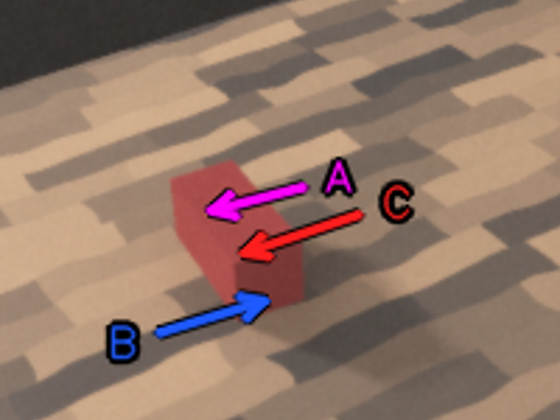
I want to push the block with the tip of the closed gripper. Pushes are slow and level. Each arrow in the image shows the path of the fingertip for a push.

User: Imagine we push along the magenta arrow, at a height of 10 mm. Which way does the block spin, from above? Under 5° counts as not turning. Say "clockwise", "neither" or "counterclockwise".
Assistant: counterclockwise
